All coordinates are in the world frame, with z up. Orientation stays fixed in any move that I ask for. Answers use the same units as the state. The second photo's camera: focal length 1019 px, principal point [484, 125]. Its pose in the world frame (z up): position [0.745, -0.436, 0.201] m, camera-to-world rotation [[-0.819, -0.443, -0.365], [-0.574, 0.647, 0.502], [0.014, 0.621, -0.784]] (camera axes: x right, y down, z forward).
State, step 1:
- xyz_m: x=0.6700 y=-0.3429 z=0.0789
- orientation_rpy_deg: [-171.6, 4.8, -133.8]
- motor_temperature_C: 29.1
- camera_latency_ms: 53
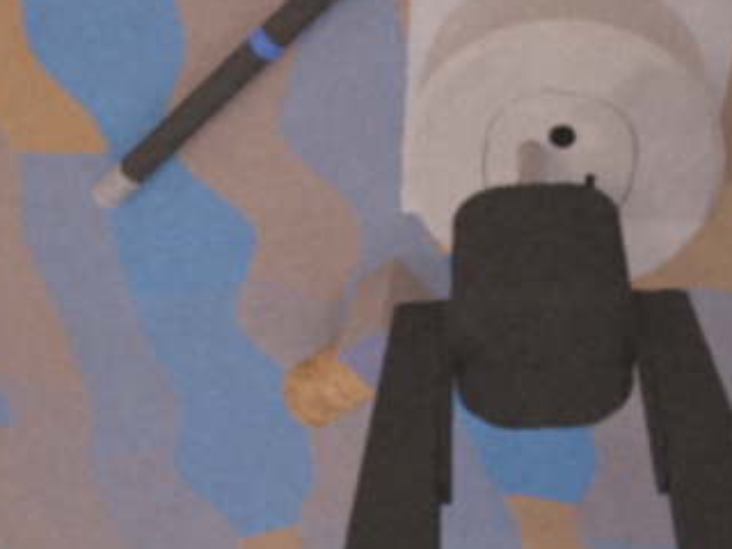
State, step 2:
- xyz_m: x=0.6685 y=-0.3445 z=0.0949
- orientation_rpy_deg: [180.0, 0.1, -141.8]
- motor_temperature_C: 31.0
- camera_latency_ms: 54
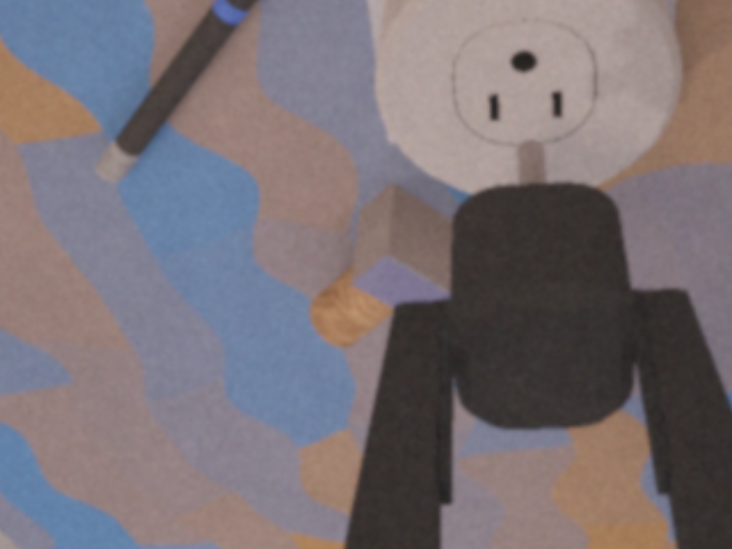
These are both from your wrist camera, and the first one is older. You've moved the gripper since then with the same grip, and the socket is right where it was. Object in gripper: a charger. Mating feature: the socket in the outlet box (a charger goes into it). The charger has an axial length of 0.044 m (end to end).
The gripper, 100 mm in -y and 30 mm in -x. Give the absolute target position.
x=0.6385 y=-0.4445 z=0.0949

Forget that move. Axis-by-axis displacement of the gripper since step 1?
x=-0.0015 y=-0.0016 z=0.0160

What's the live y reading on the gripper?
-0.3445 m

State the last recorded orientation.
[180.0, 0.1, -141.8]

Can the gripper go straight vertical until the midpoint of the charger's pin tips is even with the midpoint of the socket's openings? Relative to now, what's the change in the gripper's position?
x=0.0000 y=0.0000 z=-0.0262
